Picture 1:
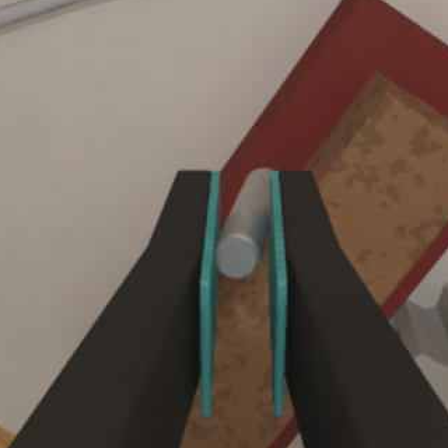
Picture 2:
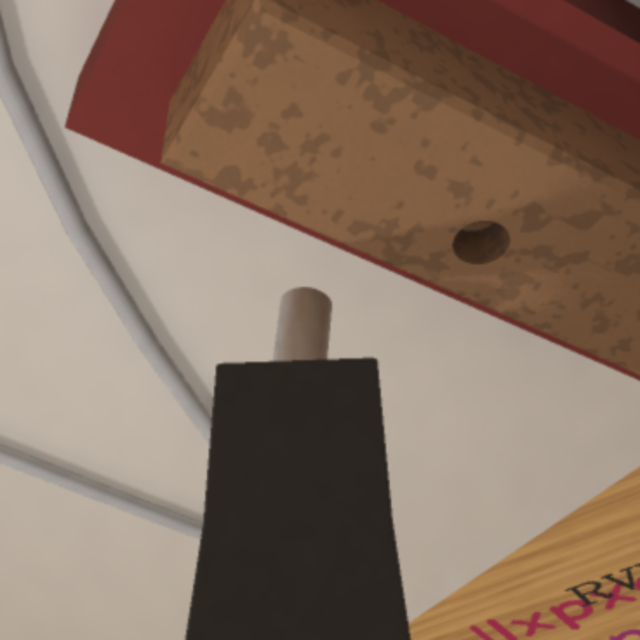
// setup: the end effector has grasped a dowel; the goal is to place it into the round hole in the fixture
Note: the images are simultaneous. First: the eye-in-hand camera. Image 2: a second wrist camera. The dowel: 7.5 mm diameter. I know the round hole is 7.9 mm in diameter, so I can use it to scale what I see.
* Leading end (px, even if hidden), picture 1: (264, 185)
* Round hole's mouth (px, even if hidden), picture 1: (300, 291)
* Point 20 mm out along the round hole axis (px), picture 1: (306, 349)
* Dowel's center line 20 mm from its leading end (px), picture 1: (249, 222)
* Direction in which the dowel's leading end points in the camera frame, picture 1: [0.08, -0.21, 0.98]
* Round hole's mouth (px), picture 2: (481, 242)
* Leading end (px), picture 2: (306, 300)
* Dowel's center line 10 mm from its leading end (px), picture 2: (300, 356)
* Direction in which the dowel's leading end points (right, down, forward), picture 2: [0.12, -0.79, 0.60]
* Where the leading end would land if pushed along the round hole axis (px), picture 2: (306, 292)
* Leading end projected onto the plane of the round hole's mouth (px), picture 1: (264, 181)
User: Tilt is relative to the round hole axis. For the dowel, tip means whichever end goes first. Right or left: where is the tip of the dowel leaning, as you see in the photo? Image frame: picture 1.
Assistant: right
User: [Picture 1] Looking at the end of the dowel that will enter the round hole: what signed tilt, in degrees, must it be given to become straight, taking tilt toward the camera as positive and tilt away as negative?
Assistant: 6.9°
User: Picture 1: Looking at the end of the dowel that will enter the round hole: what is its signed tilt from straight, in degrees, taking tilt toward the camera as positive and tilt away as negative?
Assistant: -6.9°
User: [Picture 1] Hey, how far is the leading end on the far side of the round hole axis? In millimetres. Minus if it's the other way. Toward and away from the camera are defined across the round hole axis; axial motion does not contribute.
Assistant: -25
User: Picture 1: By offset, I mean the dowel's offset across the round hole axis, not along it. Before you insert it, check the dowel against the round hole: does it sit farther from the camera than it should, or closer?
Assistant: Closer
